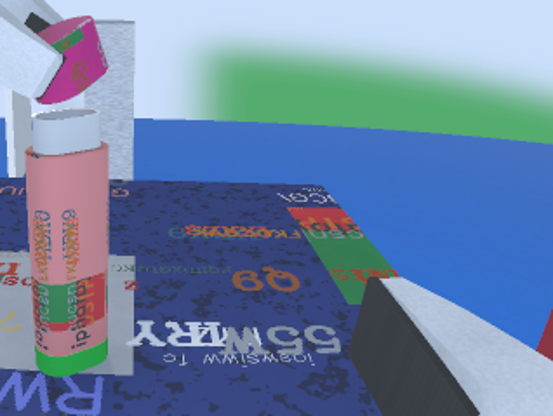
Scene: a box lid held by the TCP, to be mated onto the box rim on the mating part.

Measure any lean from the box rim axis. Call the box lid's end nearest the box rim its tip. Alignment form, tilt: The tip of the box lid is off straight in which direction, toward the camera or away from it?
The tip is off straight by 11° away from the camera.

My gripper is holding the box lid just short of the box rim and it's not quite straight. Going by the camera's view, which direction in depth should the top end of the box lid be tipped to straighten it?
Away from the camera

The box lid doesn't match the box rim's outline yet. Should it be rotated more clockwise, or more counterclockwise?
It should be rotated more clockwise.

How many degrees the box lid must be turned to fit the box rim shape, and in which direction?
20° clockwise

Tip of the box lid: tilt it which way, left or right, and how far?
18° to the left

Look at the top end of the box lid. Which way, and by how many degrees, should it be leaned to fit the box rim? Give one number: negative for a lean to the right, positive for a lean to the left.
-18°

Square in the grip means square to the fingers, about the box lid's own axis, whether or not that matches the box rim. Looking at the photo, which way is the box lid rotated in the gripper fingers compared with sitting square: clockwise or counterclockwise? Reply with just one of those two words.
clockwise

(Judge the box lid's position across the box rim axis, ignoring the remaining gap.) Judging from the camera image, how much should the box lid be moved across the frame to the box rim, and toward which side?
2.3 mm toward the left

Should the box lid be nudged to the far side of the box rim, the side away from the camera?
Yes
